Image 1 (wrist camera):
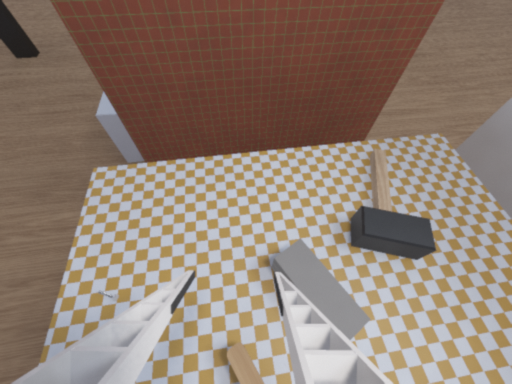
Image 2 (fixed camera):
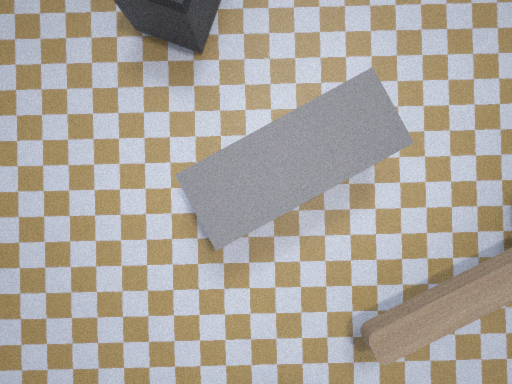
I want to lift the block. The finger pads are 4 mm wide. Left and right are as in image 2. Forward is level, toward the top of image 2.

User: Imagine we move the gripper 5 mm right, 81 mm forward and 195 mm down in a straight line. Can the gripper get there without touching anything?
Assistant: No
